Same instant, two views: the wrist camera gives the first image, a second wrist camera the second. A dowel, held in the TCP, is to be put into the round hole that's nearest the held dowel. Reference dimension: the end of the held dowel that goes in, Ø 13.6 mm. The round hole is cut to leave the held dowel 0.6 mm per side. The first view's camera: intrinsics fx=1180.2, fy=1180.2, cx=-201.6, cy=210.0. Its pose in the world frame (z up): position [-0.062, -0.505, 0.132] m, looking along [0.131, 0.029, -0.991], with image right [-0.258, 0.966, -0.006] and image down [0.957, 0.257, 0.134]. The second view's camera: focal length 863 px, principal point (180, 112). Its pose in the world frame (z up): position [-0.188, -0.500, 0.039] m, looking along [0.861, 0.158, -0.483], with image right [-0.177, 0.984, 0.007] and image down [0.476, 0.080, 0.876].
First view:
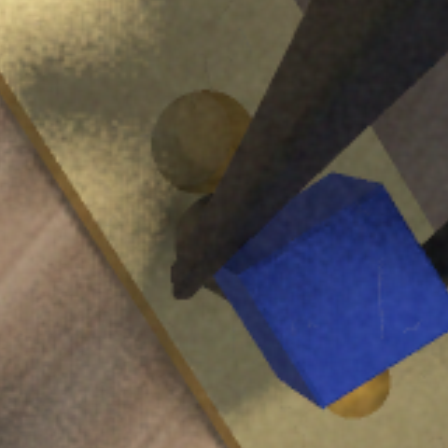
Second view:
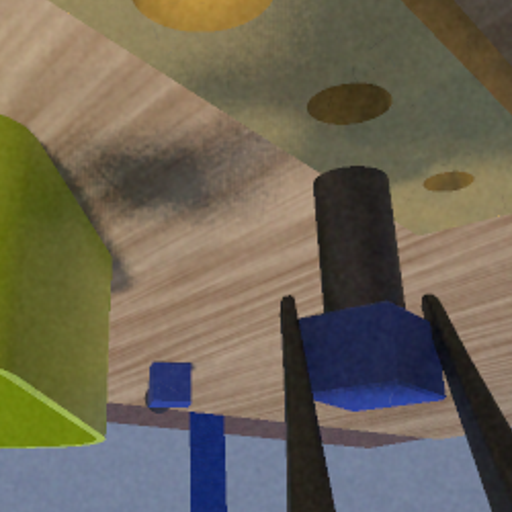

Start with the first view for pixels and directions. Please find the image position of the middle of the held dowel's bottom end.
(225, 240)

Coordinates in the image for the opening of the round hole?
(203, 142)

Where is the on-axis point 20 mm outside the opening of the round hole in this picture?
(257, 155)

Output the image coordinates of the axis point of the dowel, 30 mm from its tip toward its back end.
(320, 283)

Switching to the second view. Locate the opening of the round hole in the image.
(349, 104)

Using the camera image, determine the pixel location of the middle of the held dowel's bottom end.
(350, 182)

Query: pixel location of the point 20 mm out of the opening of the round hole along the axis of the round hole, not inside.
(361, 211)

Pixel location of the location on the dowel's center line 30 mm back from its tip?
(368, 348)

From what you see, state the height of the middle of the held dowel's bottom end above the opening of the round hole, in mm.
9.2 mm

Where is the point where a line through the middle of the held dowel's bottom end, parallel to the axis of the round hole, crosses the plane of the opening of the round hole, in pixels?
(345, 137)

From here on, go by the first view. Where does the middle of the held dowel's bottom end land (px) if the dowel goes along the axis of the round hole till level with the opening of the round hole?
(202, 230)

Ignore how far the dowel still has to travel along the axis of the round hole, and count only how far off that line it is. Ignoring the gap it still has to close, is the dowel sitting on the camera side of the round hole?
No

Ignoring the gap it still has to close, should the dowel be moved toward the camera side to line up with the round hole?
Yes
